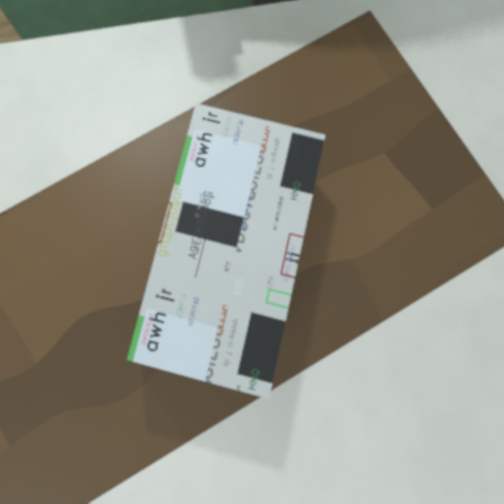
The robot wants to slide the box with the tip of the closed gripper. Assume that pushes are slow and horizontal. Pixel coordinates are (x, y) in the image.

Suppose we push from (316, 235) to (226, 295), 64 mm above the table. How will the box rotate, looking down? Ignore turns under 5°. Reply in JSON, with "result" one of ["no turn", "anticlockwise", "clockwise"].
{"result": "clockwise"}
